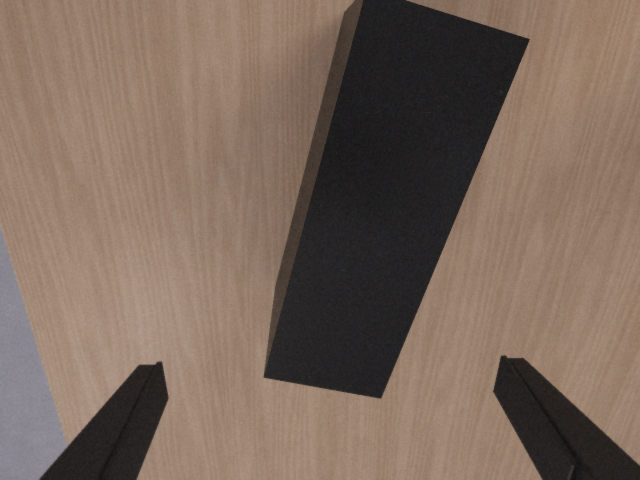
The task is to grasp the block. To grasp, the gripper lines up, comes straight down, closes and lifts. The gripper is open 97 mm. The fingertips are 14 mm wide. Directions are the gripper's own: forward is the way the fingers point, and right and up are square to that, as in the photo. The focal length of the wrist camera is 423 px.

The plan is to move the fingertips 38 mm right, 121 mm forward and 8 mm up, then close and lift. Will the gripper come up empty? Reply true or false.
true
